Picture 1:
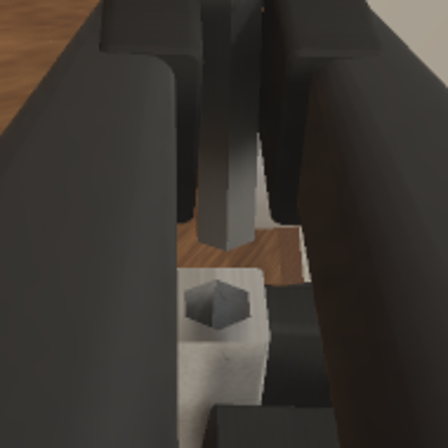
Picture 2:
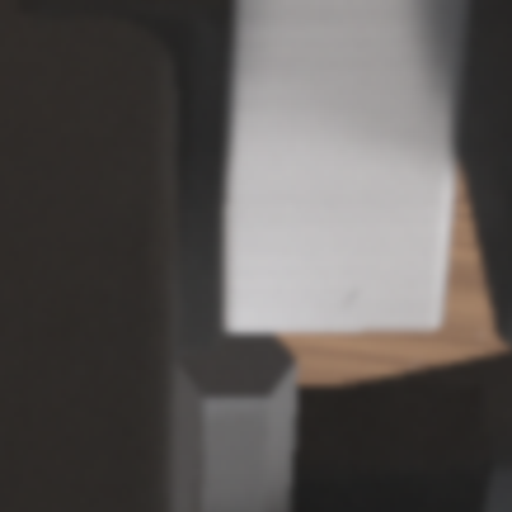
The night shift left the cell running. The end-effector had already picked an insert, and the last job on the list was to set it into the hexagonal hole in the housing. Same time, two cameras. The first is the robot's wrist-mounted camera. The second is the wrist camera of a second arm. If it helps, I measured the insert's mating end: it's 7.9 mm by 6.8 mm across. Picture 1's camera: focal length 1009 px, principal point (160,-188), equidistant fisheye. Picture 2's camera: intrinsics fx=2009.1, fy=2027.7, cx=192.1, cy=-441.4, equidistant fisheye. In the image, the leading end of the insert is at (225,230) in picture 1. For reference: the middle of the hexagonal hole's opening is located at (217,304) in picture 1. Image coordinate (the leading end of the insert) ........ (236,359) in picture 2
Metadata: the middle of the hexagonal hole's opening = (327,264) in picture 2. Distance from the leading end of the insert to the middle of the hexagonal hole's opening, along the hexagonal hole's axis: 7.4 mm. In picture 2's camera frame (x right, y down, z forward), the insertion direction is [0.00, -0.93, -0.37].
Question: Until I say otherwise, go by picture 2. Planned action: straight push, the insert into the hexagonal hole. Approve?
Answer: No. Tilt the insert's rear end 3° to the near side, pivoting on its tip. Move the insert 5.5 mm right and 1.1 mm to the far side. Then push it straight in.
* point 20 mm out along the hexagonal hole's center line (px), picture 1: (227,178)
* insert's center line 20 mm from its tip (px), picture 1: (227,95)
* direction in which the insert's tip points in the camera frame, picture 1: [0.02, 0.96, 0.28]
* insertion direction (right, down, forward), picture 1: [-0.03, 0.96, 0.29]
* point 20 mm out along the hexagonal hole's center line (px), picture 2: (315,481)
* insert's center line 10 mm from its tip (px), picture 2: (232,459)
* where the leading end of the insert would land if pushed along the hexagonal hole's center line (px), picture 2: (237,273)
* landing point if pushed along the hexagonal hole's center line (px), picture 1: (221,274)

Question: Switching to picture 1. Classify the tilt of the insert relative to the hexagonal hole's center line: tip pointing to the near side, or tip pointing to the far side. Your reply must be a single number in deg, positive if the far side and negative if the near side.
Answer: 0
